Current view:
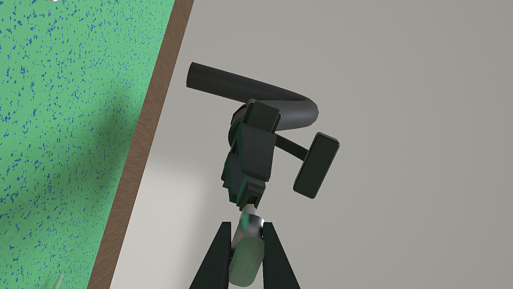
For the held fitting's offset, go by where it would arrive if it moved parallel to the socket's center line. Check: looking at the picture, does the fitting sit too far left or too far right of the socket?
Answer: Too far left
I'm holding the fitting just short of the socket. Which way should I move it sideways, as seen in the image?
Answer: Right.
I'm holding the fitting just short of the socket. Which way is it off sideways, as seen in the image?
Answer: Left.
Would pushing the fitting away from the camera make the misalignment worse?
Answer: No
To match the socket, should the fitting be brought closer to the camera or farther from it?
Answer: Farther
